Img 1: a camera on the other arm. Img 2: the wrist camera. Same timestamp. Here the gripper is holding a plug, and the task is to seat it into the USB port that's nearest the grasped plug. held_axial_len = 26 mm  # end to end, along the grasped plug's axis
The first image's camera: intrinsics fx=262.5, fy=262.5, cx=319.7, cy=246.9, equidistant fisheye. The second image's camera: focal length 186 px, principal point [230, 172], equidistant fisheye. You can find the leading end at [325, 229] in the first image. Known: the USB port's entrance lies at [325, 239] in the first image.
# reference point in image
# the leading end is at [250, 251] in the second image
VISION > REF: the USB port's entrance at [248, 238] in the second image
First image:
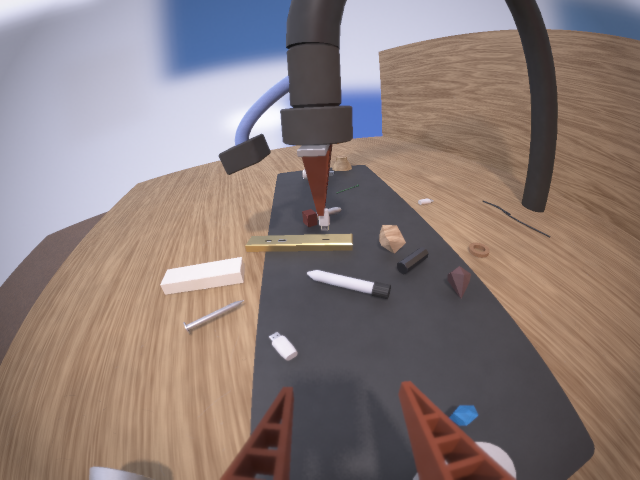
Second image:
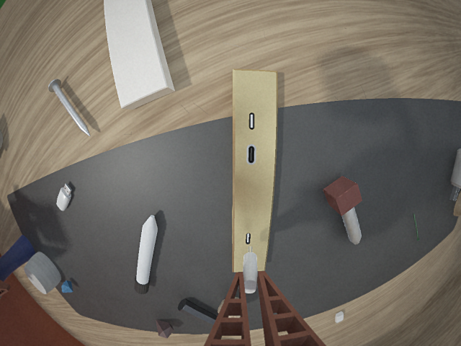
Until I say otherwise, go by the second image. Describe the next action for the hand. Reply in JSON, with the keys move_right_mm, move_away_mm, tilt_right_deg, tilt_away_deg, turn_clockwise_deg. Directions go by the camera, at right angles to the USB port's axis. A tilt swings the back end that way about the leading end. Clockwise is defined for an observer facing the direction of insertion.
{"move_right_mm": 0.1, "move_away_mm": 0.1, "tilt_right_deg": 6, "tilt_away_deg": 1, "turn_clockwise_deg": 0}
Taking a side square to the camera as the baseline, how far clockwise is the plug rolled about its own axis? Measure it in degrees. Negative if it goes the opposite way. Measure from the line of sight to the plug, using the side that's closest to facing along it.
3
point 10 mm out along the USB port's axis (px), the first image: [325, 231]
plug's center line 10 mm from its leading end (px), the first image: [324, 222]
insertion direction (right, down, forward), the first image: [0.08, 0.85, 0.52]
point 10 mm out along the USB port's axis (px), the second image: [249, 248]
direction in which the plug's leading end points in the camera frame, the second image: [0.09, -0.27, 0.96]
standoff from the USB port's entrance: 12.5 mm
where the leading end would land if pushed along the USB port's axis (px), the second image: [247, 238]
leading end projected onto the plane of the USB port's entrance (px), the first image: [325, 239]
